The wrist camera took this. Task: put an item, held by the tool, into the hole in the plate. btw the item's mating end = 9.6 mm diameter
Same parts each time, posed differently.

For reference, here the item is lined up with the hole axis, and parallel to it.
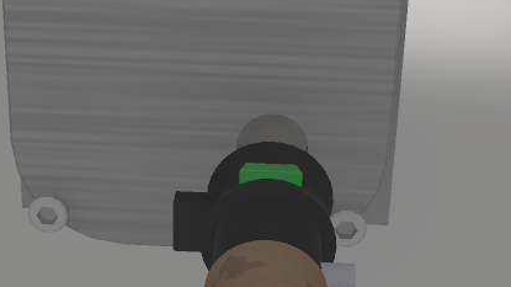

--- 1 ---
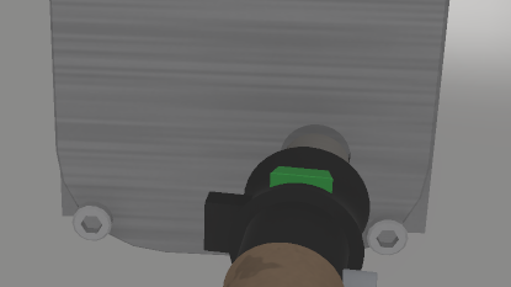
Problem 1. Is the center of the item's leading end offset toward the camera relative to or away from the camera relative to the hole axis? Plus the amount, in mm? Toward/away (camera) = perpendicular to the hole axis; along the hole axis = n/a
Toward, 1.6 mm

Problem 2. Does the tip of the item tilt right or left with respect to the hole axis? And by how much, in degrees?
Right, 6°

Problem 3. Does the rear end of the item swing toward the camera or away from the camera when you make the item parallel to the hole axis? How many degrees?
Away, 1°
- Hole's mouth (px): x=315, y=156
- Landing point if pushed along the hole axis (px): x=315, y=146
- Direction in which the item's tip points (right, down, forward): [0.20, -0.39, 0.90]

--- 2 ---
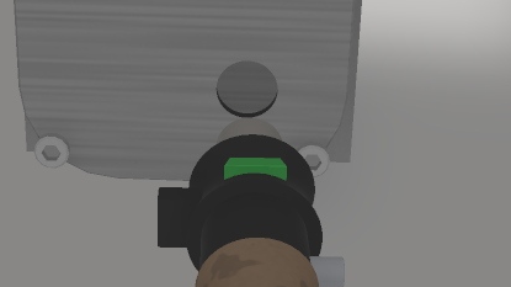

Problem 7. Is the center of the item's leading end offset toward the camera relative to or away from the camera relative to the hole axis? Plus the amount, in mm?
Toward, 3.4 mm

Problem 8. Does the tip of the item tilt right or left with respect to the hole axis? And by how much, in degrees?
Left, 2°

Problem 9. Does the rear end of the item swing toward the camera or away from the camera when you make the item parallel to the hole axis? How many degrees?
Toward, 1°
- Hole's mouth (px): x=246, y=89
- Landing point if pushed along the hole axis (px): x=252, y=70
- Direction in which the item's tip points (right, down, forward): [0.03, -0.44, 0.90]

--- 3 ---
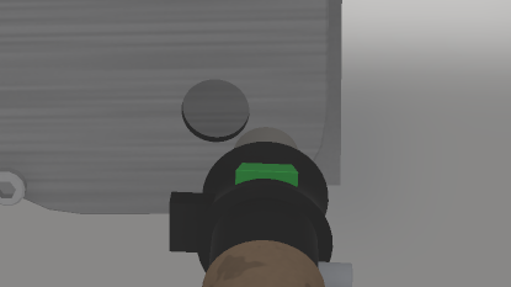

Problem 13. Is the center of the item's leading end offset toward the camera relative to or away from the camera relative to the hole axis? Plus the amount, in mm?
Away, 1.7 mm

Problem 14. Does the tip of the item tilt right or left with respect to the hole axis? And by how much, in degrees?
Left, 1°

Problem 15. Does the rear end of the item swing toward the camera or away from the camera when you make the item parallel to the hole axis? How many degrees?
0°
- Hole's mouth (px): x=215, y=111
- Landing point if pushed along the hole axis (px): x=267, y=126
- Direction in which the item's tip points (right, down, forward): [0.07, -0.41, 0.91]

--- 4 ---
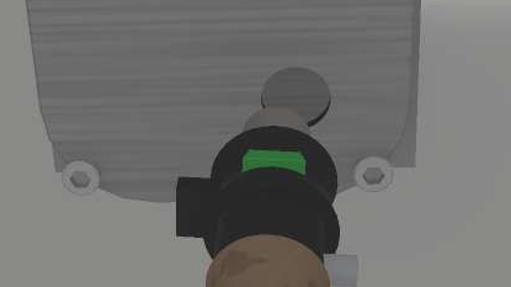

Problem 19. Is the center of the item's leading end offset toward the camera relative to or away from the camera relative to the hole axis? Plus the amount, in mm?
Away, 1.3 mm

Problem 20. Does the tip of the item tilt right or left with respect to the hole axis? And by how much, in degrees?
Right, 1°

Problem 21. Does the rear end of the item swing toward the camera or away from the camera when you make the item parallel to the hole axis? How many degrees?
Toward, 1°
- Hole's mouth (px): x=295, y=98
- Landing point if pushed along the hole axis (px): x=277, y=106
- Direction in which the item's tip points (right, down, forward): [0.10, -0.47, 0.88]
